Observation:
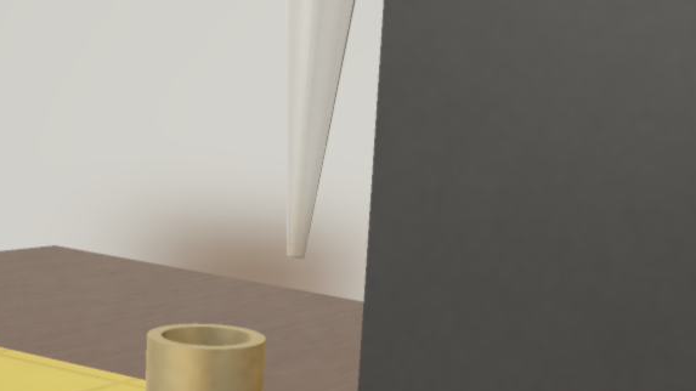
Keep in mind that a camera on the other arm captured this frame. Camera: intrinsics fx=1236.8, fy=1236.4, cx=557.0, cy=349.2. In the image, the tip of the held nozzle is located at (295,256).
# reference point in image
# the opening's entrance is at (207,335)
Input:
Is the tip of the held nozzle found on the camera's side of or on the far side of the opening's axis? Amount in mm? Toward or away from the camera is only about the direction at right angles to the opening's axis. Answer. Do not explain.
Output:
Camera's side, 5.1 mm

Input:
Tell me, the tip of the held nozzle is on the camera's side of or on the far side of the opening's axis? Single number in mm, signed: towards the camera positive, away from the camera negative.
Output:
5.1

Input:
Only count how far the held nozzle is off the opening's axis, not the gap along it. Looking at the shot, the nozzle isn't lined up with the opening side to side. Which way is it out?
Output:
Right

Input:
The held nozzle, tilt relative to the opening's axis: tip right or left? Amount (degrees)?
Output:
Left, 3°

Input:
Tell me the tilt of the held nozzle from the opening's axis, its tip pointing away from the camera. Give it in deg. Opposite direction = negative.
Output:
-4

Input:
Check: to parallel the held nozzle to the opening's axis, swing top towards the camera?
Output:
Yes

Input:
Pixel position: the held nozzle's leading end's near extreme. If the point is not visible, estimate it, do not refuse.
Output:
(295,257)

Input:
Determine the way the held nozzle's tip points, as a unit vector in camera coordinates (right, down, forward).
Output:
[-0.13, 0.98, 0.13]

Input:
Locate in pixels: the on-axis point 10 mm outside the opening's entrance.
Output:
(210,252)

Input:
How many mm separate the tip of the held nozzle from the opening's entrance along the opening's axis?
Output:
10.9 mm

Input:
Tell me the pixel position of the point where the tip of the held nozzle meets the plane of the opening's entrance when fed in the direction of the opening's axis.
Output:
(290,349)

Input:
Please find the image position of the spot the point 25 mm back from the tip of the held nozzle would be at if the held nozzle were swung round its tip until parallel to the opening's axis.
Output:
(307,33)

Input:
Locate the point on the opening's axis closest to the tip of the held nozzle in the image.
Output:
(210,245)

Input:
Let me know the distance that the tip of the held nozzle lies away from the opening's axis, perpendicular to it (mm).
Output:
10.8 mm
